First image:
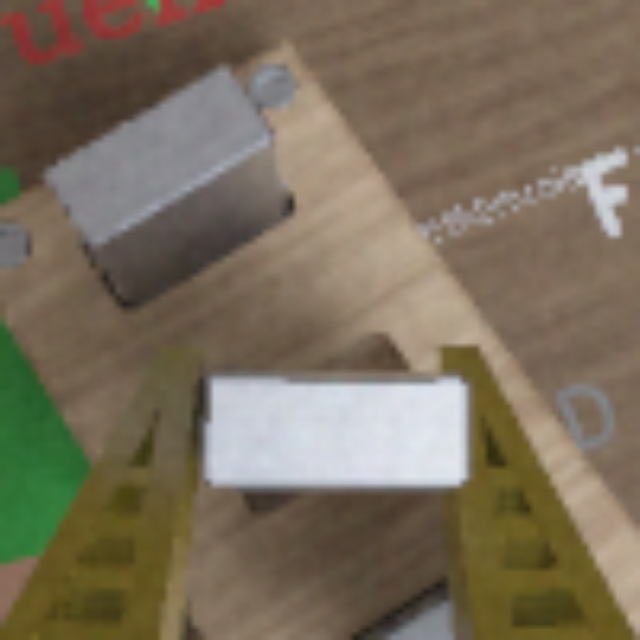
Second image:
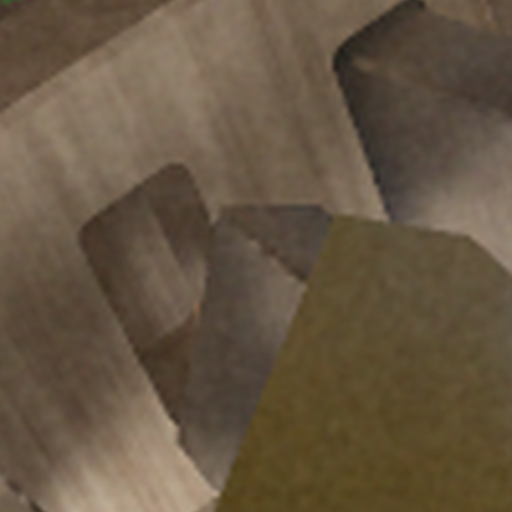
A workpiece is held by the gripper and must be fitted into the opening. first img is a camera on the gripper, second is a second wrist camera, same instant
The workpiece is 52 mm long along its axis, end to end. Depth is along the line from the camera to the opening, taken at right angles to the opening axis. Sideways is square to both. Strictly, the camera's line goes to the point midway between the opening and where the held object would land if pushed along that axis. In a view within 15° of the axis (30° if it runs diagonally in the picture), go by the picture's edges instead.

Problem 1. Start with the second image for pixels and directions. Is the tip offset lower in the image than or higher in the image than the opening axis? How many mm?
1 mm higher

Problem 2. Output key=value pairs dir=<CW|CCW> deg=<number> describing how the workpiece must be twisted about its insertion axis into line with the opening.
dir=CCW deg=34

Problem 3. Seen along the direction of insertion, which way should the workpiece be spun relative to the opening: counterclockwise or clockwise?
It should be spun counterclockwise.

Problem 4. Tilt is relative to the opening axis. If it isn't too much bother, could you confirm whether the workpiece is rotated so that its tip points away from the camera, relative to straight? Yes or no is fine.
Yes

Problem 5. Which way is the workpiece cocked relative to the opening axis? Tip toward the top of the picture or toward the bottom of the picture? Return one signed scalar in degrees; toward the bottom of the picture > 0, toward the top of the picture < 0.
-8

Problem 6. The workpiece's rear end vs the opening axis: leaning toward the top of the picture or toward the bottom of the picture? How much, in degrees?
8° down
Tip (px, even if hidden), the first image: [306, 413]
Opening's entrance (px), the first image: [320, 423]
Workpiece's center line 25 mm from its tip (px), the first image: [319, 421]
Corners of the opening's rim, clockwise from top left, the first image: [200, 437], [382, 325], [440, 408], [257, 522]
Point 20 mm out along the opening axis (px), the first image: [317, 407]
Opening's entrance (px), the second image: [179, 299]
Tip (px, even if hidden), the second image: [246, 326]
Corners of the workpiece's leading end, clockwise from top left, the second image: [221, 207], [316, 209], [268, 433], [178, 439]
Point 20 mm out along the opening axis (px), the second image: [298, 377]
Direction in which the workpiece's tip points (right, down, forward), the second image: [-0.43, -0.34, 0.84]
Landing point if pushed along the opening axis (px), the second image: [182, 285]
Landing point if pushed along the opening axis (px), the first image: [308, 422]
